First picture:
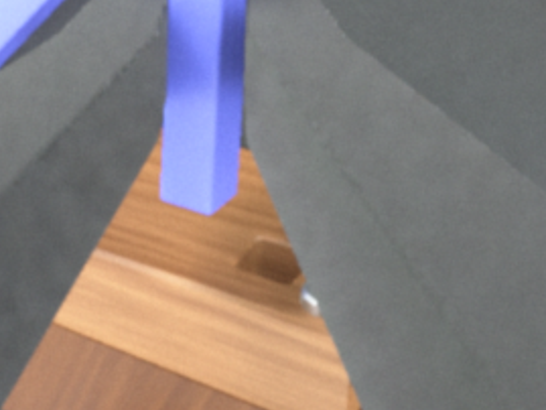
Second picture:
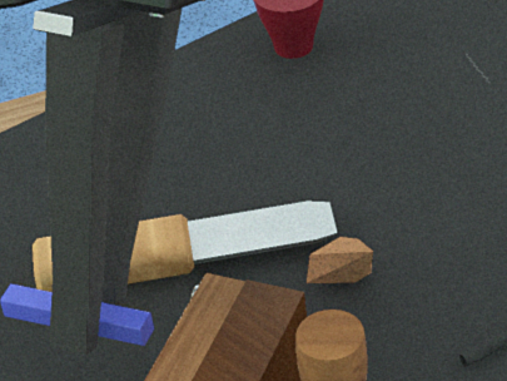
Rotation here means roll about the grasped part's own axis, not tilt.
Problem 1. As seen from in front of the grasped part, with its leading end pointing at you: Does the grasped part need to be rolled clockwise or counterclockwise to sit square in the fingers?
clockwise
